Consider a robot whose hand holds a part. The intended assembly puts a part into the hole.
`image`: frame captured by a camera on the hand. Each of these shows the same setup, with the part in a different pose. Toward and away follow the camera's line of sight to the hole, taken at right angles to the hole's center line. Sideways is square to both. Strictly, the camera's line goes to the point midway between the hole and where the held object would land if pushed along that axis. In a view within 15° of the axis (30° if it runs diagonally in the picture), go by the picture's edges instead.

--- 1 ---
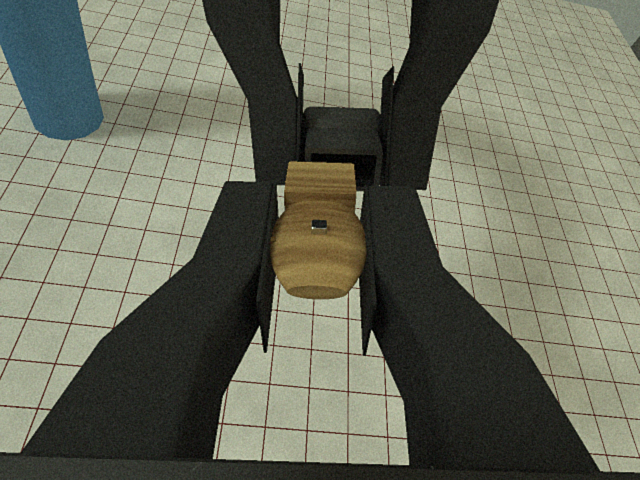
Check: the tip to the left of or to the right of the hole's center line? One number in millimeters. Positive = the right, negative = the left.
-5
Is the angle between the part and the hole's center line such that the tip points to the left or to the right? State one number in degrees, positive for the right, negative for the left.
0
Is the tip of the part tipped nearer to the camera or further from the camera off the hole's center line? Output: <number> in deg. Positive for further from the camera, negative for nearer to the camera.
0
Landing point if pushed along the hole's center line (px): [320, 173]

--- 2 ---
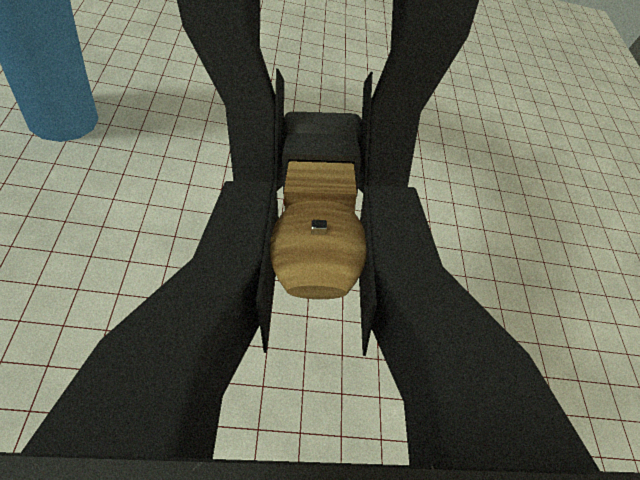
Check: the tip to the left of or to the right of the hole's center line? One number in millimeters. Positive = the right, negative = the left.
0
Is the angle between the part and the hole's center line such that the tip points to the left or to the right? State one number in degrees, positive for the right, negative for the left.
0
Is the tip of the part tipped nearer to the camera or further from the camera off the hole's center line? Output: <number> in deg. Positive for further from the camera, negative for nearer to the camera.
0
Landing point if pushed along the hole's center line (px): [320, 176]

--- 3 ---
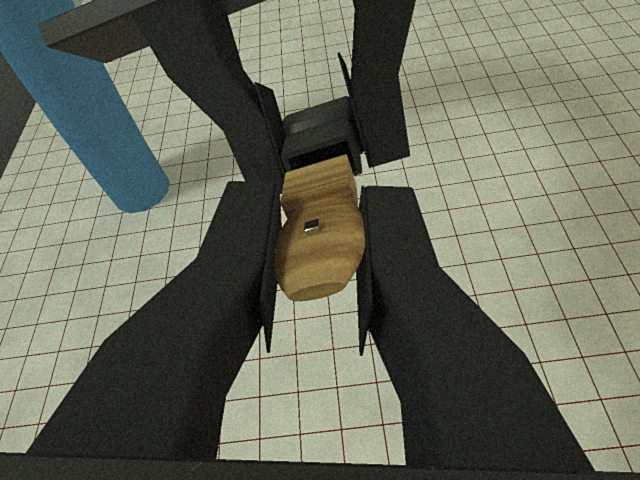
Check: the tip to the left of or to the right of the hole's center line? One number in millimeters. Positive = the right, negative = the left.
0
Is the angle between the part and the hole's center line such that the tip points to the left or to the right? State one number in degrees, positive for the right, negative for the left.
0
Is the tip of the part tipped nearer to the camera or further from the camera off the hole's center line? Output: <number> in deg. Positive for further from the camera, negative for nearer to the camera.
0
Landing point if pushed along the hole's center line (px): [321, 164]

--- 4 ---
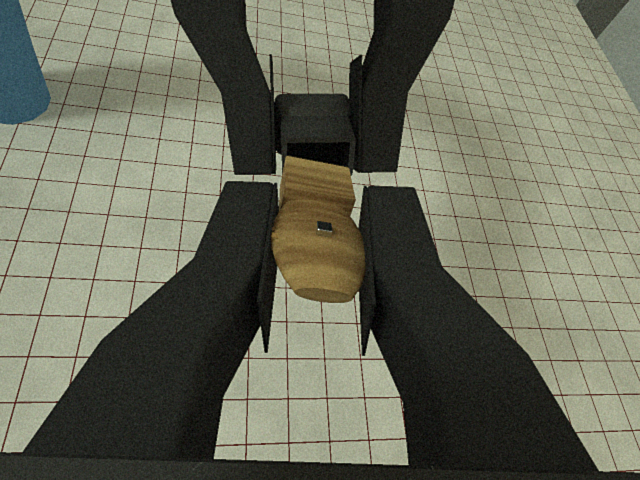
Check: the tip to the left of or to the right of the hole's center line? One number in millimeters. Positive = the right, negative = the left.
-2
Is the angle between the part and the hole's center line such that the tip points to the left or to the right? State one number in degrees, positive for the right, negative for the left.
2
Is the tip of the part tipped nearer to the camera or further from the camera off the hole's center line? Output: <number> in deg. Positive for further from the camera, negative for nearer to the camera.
3
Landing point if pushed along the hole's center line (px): [311, 158]

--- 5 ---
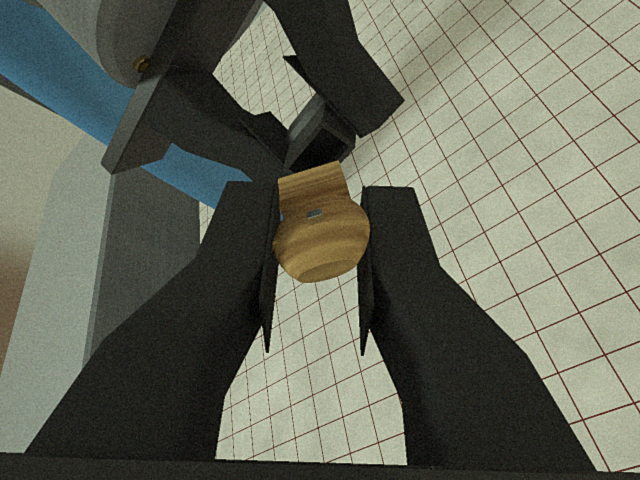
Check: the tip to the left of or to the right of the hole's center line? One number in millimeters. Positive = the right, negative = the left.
0
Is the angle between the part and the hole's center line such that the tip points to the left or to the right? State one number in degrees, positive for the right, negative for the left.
-7
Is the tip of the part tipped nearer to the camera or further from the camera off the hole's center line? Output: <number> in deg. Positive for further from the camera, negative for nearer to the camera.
14
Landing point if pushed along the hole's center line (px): [317, 157]

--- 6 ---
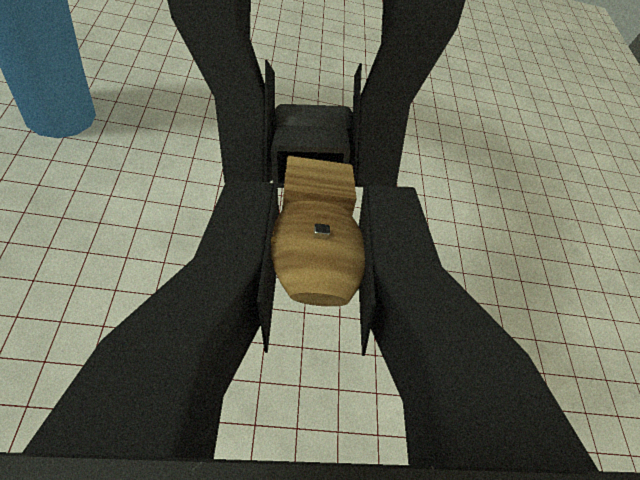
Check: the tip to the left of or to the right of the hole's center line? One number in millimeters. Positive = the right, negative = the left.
2
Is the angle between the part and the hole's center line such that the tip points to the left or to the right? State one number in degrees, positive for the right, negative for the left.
-2
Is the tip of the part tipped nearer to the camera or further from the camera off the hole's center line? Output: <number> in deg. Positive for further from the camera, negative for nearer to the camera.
-3
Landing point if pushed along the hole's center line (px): [317, 171]

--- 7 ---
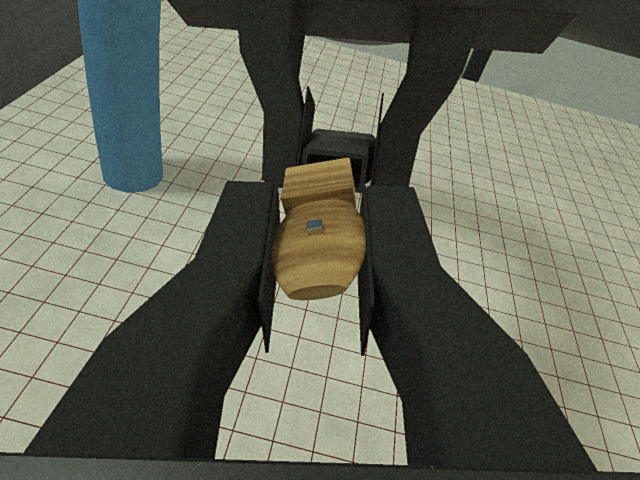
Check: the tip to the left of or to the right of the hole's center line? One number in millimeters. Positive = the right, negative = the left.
-2
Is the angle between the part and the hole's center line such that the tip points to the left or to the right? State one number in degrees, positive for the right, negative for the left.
-12
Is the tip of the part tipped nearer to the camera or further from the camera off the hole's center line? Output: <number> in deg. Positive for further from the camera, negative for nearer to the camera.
-8
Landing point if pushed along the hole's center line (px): [331, 156]

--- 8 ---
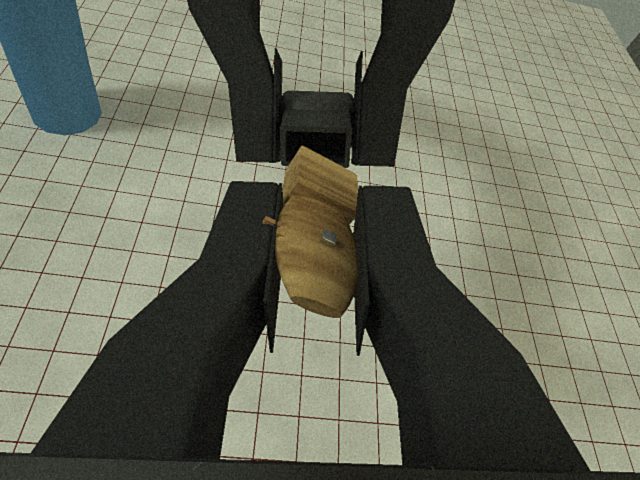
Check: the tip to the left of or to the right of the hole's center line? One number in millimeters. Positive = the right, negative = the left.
2
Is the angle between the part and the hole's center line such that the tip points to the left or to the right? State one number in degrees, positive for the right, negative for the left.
0
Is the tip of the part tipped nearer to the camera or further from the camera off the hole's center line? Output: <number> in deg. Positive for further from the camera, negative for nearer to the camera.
-7
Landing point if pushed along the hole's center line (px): [322, 147]
